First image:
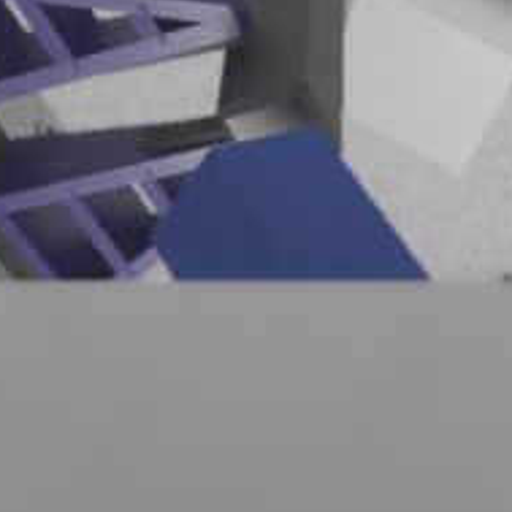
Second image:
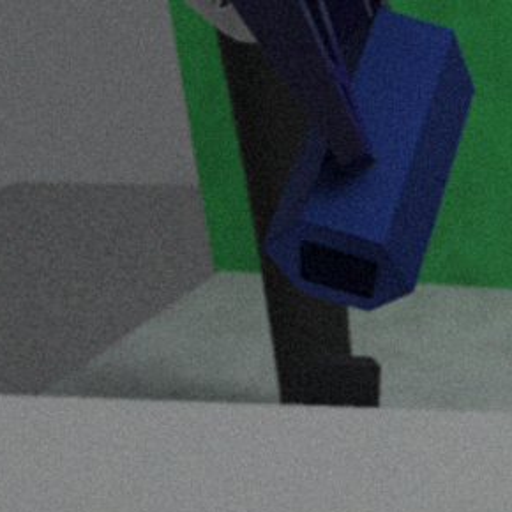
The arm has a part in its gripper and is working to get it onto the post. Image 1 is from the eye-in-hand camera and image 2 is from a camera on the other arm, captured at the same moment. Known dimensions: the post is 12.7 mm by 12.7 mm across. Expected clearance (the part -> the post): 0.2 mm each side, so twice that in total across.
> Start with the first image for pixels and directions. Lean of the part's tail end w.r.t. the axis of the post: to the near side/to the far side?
Far side
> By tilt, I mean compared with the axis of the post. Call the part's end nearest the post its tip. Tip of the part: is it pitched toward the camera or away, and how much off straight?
Toward, 2°
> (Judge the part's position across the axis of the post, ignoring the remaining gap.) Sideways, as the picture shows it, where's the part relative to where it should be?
Too far left
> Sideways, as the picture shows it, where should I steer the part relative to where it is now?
Further right
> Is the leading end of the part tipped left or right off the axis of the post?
Left
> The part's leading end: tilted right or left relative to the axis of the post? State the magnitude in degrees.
Left, 29°
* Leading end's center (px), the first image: (253, 209)
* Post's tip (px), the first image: (279, 138)
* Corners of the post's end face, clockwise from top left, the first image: (223, 119), (301, 94), (334, 157), (258, 180)
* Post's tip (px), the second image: (342, 355)
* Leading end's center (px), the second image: (337, 271)
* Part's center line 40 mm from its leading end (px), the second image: (401, 86)
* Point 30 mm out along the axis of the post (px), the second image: (348, 174)
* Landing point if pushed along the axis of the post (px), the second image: (334, 355)
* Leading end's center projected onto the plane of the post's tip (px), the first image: (260, 135)
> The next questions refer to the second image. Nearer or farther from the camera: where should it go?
farther
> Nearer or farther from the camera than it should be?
nearer
